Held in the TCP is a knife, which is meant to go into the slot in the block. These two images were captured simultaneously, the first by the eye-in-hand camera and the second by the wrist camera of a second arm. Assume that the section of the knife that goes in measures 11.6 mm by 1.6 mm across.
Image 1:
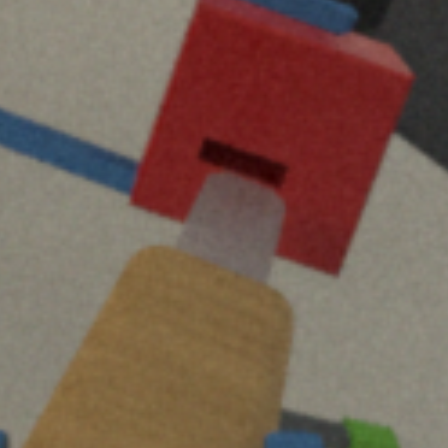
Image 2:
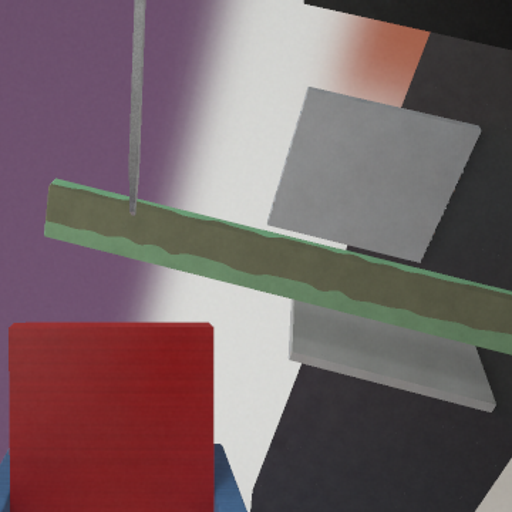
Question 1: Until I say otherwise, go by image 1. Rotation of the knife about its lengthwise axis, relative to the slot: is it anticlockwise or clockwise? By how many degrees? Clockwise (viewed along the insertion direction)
clockwise, 2°
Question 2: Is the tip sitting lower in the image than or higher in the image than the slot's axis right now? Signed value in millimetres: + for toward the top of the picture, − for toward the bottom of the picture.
0.7
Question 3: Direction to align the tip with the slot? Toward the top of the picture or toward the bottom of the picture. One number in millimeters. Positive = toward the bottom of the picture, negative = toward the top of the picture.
0.7
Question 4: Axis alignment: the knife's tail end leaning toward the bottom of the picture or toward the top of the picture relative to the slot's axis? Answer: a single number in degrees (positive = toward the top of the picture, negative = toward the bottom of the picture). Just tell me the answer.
-1
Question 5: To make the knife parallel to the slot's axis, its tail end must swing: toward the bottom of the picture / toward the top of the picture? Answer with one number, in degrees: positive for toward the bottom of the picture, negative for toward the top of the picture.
-1
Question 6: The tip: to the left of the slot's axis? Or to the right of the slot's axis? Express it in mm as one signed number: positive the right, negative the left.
0.8
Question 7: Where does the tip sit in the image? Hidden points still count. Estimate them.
[249, 183]
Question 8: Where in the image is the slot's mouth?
[242, 162]
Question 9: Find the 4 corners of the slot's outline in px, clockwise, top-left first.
[204, 136], [289, 166], [280, 188], [196, 159]
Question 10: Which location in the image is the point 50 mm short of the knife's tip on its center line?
[217, 273]
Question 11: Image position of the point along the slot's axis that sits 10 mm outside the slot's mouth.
[243, 174]
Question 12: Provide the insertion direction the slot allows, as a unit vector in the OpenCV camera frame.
[0.03, -0.18, 0.98]
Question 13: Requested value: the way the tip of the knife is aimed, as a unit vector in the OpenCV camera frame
[0.12, -0.19, 0.98]
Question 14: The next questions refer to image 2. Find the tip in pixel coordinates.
[132, 213]
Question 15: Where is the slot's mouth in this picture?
[137, 322]
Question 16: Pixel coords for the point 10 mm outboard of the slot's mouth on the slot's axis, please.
[137, 268]
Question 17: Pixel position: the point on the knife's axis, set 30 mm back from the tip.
[138, 45]
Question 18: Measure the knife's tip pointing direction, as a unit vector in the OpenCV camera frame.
[-0.04, 0.99, 0.10]
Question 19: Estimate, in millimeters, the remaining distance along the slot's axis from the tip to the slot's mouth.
20.1 mm
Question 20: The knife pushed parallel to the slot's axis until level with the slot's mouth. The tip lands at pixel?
[133, 322]
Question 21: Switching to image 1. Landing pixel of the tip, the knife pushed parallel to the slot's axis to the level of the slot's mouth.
[247, 158]
